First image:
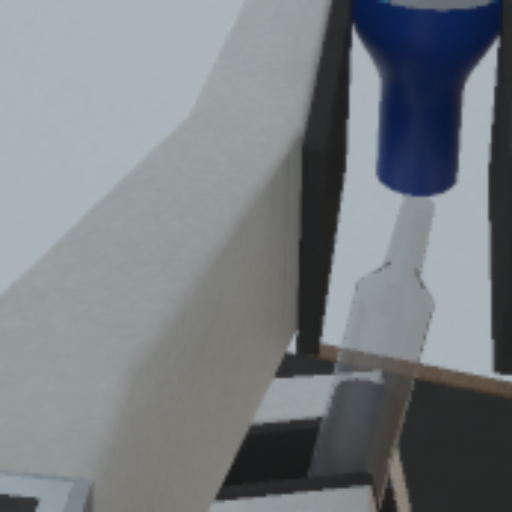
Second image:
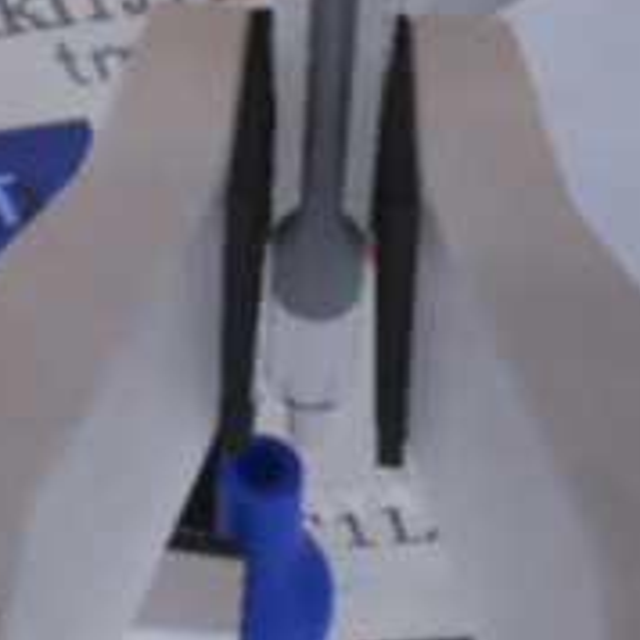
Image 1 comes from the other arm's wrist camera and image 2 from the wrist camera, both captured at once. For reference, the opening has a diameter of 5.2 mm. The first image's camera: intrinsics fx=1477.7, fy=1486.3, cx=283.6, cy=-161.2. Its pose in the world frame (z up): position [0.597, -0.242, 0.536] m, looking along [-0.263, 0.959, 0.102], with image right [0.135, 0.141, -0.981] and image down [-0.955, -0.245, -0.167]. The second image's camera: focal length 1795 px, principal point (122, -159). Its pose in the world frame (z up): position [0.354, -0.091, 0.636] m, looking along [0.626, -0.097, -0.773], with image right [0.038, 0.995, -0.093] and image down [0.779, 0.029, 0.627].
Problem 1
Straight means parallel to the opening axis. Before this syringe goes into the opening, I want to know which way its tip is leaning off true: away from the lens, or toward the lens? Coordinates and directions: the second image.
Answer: Away from the lens
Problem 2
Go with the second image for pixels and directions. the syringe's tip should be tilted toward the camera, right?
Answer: yes
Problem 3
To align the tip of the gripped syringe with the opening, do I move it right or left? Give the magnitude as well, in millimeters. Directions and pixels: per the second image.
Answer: Left, 4.5 mm
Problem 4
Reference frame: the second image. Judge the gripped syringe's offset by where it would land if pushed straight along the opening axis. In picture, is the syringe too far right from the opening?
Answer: Yes
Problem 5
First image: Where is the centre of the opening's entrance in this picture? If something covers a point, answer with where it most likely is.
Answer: (416, 178)
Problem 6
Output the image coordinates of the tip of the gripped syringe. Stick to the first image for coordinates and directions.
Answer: (419, 201)
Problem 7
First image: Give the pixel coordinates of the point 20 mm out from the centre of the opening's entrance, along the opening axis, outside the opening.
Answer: (406, 339)
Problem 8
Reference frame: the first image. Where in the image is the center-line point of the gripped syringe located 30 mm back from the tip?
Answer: (362, 421)
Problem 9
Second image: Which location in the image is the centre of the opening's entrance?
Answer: (260, 466)
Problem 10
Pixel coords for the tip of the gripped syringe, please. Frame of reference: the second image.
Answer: (306, 433)
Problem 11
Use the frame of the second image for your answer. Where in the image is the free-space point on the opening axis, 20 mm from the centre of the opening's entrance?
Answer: (263, 332)
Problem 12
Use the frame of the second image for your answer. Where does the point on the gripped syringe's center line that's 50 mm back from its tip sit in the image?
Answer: (326, 125)
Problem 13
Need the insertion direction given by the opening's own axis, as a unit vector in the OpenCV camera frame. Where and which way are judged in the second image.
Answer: [0.03, 0.84, 0.54]
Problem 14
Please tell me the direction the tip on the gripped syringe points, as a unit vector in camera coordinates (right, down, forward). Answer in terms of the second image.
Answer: [0.04, 0.73, 0.68]
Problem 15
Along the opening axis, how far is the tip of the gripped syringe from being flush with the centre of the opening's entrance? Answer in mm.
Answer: 5.1 mm
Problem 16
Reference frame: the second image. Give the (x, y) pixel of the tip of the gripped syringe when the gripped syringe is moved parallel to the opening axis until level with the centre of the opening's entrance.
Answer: (304, 466)
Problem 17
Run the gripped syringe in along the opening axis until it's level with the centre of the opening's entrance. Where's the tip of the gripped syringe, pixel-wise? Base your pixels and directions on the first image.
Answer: (422, 160)
